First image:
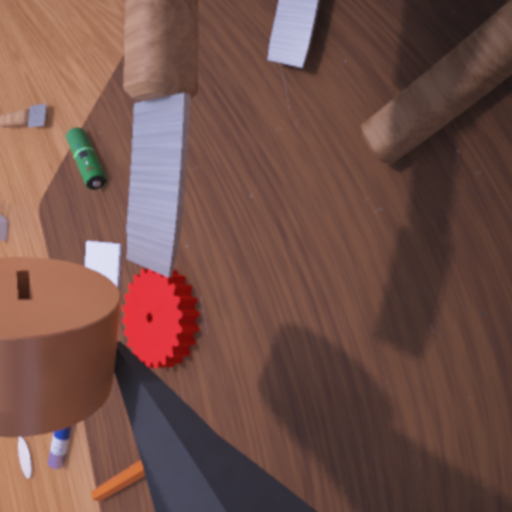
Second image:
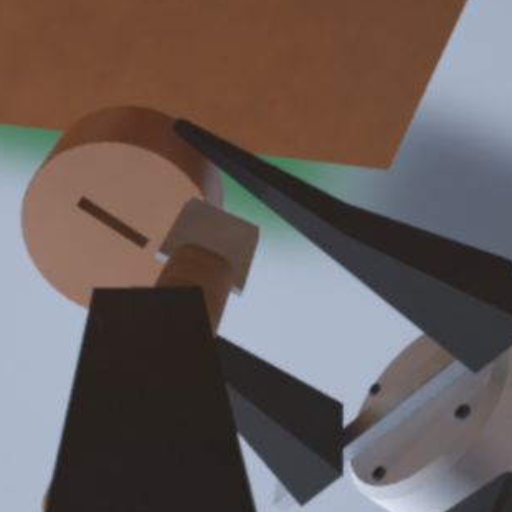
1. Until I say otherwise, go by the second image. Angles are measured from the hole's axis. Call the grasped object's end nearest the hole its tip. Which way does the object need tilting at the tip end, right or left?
Left

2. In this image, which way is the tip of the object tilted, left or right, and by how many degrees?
Right, 5.4 degrees

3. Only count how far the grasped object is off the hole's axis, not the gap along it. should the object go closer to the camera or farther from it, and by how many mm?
farther from the camera, 19.1 mm

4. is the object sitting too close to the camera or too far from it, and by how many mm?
too close to the camera, 19.1 mm

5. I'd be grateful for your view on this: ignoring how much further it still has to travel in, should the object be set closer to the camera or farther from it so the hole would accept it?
farther

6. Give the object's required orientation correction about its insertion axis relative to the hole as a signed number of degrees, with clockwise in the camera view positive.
13.1°

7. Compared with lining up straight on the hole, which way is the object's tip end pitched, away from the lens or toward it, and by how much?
Away from the lens, 5.2°

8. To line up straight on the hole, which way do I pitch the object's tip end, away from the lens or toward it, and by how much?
Toward the lens, 5.2°

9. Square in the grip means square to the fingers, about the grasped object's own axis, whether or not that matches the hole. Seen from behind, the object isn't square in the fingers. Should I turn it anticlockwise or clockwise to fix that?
anticlockwise

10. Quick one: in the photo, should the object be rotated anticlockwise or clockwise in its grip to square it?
It should be rotated anticlockwise in its grip.

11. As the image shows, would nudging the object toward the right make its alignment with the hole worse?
Yes

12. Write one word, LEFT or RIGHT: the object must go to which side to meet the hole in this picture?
LEFT
